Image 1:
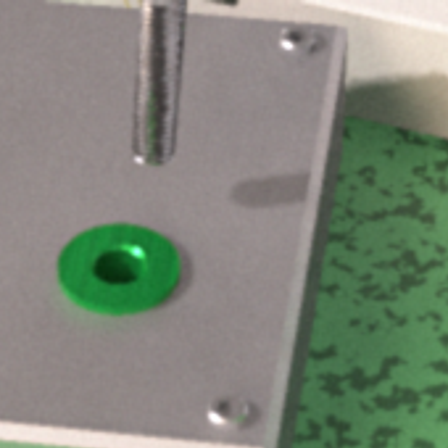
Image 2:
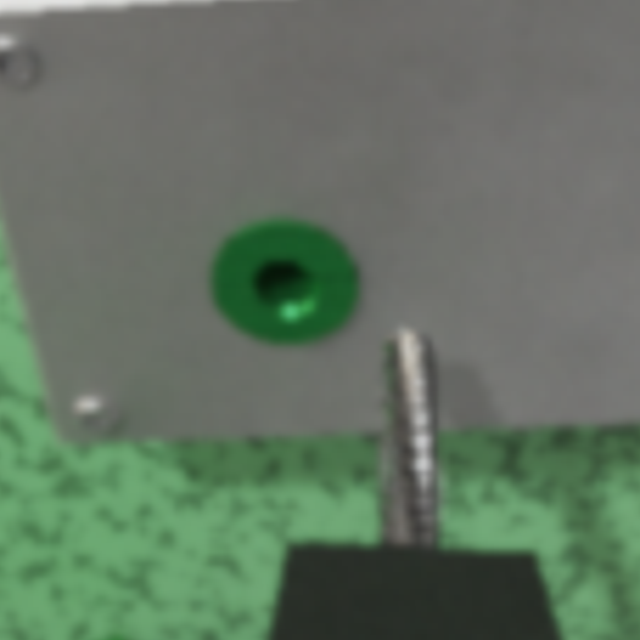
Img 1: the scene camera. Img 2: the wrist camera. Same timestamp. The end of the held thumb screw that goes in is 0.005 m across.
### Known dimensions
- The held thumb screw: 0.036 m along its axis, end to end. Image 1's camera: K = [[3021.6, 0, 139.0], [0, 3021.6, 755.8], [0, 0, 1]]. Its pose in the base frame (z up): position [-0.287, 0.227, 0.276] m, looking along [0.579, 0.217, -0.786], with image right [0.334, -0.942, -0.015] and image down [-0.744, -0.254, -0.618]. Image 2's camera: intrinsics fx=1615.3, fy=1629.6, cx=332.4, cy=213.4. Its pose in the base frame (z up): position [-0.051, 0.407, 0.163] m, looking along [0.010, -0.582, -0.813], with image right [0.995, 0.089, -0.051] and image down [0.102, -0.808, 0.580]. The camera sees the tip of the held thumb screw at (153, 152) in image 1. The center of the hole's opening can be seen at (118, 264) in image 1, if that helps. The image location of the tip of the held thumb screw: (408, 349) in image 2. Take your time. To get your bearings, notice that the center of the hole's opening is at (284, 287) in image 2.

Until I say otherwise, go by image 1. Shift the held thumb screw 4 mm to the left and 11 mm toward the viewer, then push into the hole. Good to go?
No. Swing the held thumb screw's rear end 4.0 degrees to the left, pivoting on its tip. Then make that move, and slide it straight in.
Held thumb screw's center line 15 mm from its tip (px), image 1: (161, 44)
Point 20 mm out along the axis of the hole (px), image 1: (114, 123)
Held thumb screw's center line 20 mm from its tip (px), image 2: (409, 528)
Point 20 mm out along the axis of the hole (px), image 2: (265, 440)
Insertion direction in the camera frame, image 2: [0.05, -0.58, 0.81]
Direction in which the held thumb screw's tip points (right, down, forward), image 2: [0.03, -0.63, 0.77]
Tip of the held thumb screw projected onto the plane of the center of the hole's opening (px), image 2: (409, 301)
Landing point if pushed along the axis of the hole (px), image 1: (153, 198)
